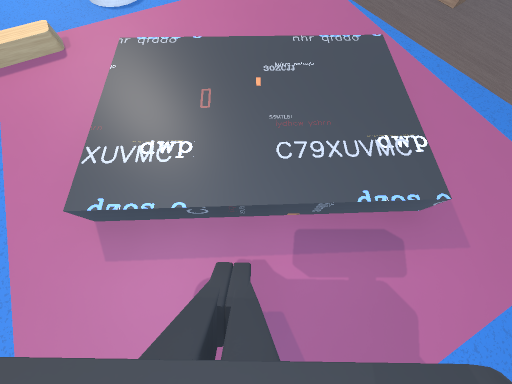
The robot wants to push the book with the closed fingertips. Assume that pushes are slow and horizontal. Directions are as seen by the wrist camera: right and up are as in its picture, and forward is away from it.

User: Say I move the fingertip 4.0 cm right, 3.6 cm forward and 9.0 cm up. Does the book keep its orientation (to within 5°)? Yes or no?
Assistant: No
